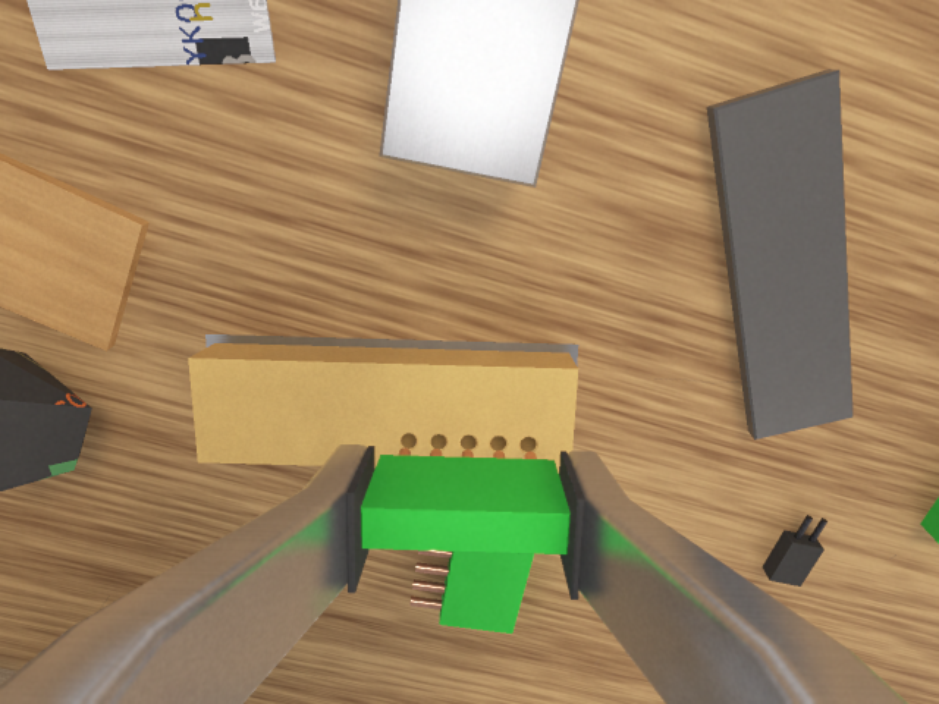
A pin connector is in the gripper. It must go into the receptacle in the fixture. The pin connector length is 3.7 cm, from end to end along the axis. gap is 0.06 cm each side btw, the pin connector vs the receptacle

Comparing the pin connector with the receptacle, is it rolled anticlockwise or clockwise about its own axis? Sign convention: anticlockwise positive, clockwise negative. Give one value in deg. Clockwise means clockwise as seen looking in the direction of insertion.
0

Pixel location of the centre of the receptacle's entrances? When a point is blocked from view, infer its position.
(468, 443)

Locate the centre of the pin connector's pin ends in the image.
(467, 455)

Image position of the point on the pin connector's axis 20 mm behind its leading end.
(466, 492)

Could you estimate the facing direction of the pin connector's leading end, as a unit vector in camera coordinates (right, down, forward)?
[0.01, -0.25, 0.97]

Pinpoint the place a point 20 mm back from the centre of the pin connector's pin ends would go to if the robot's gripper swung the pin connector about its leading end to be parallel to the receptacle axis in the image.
(466, 492)

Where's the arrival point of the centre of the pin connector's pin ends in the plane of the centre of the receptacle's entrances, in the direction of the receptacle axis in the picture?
(468, 443)
